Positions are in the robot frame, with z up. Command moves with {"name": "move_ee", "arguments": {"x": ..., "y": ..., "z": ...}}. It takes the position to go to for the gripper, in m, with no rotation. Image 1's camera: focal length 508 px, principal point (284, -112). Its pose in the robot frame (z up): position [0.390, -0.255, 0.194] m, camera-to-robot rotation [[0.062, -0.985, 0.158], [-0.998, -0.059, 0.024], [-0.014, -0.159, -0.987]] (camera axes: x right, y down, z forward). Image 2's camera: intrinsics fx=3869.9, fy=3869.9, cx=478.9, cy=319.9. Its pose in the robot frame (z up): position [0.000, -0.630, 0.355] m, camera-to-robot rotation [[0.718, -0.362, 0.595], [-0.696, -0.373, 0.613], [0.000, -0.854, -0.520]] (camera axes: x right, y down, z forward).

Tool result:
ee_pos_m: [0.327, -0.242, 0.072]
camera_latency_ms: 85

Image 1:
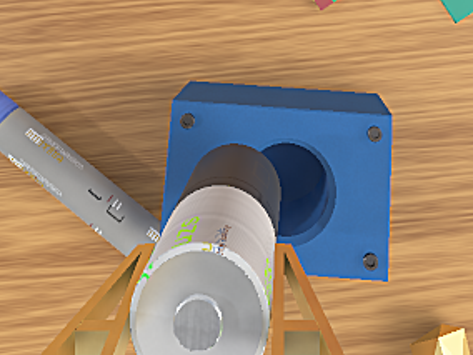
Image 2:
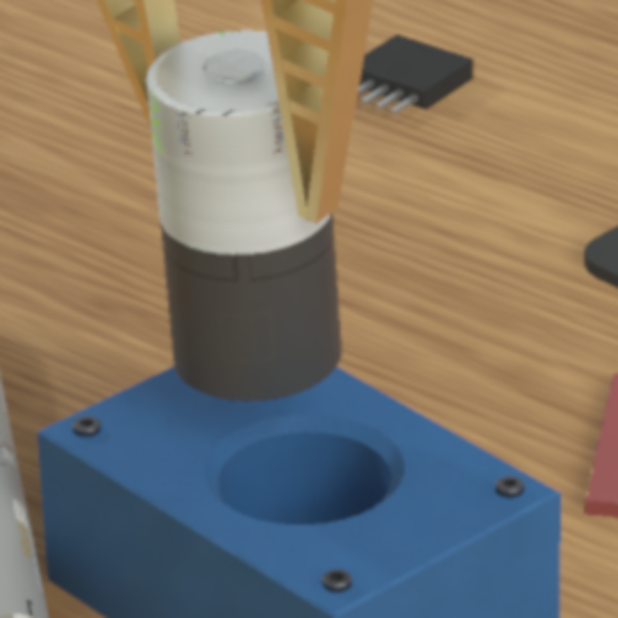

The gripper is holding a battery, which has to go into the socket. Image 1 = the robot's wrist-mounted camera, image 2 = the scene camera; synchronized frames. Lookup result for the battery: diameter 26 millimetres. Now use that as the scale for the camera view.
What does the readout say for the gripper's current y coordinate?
-0.242 m

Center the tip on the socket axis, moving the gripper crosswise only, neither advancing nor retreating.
{"name": "move_ee", "arguments": {"x": 0.323, "y": -0.257, "z": 0.072}}
